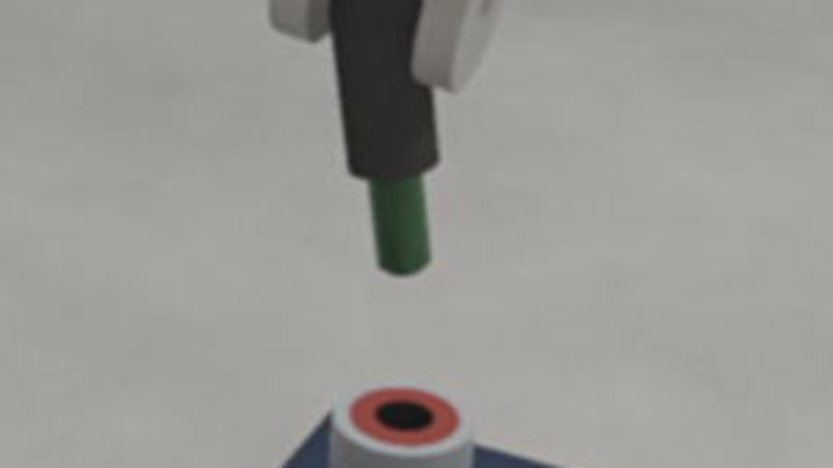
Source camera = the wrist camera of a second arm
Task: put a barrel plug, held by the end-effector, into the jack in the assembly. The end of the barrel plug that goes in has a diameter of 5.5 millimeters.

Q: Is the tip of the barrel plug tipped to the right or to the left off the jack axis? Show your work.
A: Tip at x=405, y=269
20 mm back along its center line: x=383, y=73
If it were straight, that would be at x=421, y=77
The difference has a component of 38.5 px to the left
At about 10.75 px/mm, that's 38.5 / 10.75 = 3.6 mm
Its upper end leans asin(3.6 / 20) = 10° that way, so its tip points to the right
Answer: right
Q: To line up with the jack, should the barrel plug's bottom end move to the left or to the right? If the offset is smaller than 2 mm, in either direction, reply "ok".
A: ok
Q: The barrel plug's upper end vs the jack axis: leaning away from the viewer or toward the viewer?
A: away
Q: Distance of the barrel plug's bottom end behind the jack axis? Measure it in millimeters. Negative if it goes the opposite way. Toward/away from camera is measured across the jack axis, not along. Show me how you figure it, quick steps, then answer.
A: Tip at x=405, y=269, jack at x=404, y=416
Gap along the axis ≈ 12.3 mm
Pushed straight in, it lands at x=395, y=376
Its miss has a component of 38.5 px away from the viewer
Scale that way ≈ 5.14 px/mm
Offset = 38.5 / 5.14 = 7.5 mm
Answer: 7.5
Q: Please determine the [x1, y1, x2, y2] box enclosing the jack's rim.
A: [373, 400, 435, 432]
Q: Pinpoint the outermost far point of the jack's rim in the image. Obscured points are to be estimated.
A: x=405, y=400
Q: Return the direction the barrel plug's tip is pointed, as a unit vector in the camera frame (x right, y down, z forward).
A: [0.12, 0.88, 0.46]
